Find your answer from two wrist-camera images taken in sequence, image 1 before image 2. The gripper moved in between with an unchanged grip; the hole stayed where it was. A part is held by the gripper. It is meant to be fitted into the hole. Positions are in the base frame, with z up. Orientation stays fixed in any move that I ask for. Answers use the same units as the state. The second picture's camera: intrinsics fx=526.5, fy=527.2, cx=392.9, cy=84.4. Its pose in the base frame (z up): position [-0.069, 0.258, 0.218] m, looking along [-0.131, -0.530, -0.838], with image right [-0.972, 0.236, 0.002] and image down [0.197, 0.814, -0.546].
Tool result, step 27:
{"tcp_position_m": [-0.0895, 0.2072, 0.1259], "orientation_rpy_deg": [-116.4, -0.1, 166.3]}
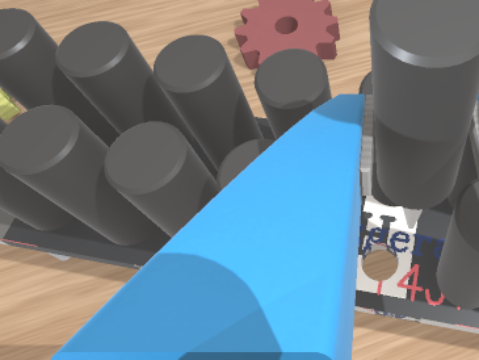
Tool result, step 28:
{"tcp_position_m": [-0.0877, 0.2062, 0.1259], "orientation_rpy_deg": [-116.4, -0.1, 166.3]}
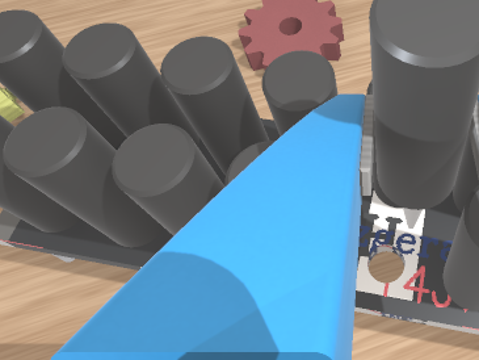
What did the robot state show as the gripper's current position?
[-0.0877, 0.2062, 0.1259]
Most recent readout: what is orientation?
[-116.4, -0.1, 166.3]
